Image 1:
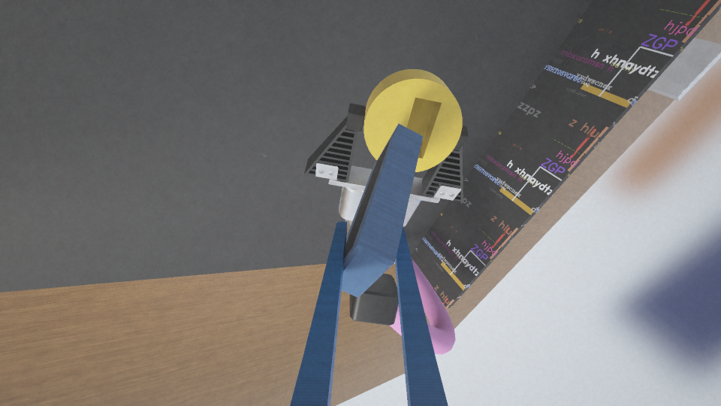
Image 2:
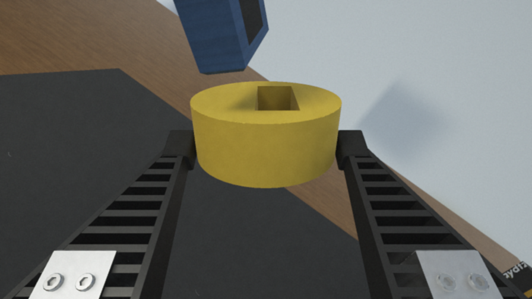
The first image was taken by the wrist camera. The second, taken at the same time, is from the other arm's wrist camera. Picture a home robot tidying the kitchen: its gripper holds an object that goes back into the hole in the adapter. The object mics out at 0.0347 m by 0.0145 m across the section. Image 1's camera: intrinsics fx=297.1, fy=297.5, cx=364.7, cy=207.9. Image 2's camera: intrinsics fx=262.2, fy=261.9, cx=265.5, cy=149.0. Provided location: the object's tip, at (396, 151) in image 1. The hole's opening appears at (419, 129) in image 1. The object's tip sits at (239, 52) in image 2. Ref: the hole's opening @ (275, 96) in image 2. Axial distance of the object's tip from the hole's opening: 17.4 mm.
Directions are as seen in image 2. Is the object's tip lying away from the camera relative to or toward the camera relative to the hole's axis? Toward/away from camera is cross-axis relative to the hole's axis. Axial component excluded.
toward
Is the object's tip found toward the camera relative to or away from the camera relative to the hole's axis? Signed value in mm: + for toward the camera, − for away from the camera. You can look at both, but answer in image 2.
8
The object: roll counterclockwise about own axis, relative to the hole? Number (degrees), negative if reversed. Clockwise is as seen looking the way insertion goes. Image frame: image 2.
-13
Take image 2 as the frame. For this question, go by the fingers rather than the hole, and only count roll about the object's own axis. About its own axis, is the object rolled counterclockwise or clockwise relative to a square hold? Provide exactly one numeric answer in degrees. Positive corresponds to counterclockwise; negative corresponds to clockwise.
-23
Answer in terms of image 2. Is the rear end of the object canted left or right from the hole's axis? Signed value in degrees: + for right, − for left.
-11
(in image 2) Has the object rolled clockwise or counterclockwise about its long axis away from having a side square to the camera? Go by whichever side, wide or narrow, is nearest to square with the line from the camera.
clockwise
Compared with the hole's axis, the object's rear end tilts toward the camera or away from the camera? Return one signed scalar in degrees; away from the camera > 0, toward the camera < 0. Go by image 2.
-12
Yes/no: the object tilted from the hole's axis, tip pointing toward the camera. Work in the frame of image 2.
no
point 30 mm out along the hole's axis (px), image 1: (426, 152)
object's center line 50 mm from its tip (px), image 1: (376, 216)
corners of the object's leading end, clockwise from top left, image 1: (400, 125), (419, 135), (393, 174), (376, 165)
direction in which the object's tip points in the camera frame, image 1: [0.25, -0.71, 0.66]
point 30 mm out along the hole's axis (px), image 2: (277, 11)
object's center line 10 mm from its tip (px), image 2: (231, 21)
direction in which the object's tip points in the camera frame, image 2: [0.19, 0.76, 0.62]
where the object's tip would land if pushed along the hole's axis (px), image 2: (241, 102)
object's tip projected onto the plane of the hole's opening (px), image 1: (394, 138)
